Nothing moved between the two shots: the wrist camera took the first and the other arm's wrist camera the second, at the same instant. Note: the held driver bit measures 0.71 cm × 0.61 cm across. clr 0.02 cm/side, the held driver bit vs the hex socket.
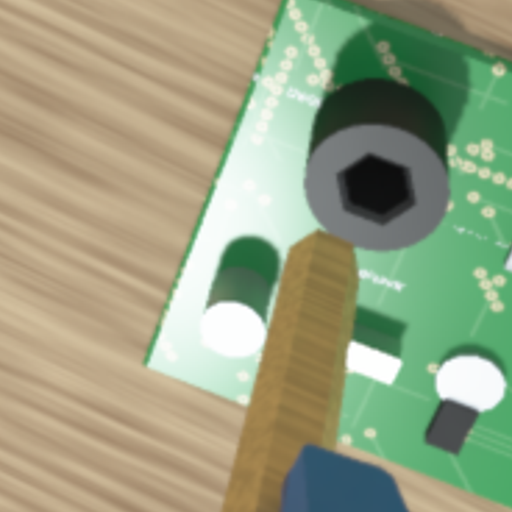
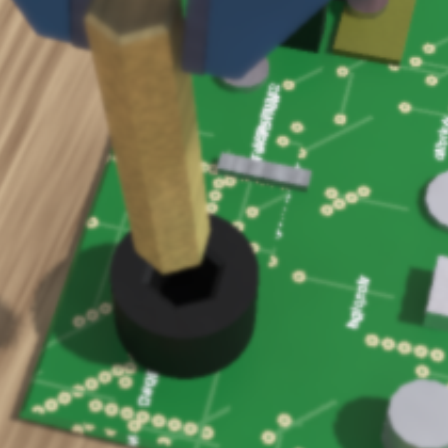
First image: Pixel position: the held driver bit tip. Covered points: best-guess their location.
[324, 259]
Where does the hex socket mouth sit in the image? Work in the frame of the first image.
[376, 189]
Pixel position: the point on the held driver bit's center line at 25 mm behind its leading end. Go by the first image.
[282, 471]
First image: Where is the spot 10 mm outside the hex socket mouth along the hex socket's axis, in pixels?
[373, 252]
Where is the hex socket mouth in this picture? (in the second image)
[184, 271]
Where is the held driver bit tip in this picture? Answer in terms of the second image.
[173, 242]
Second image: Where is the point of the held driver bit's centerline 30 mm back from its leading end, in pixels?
[140, 50]
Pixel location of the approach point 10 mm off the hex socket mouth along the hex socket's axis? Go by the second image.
[183, 219]
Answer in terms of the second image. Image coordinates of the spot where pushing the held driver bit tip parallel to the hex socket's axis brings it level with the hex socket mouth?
[175, 310]
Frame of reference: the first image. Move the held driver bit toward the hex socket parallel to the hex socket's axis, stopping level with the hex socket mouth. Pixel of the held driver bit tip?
[334, 175]
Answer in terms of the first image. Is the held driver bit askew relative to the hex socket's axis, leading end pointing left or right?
right
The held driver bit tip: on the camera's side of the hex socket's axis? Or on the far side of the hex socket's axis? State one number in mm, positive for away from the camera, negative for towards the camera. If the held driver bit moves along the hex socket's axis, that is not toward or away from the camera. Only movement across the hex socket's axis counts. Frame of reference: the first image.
-1.0
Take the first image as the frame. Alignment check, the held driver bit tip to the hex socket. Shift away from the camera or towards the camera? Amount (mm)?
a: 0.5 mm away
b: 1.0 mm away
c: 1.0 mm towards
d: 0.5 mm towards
b
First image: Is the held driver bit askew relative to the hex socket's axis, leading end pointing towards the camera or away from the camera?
away
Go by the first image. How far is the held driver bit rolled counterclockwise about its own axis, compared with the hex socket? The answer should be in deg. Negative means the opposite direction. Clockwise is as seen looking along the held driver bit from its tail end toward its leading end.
0
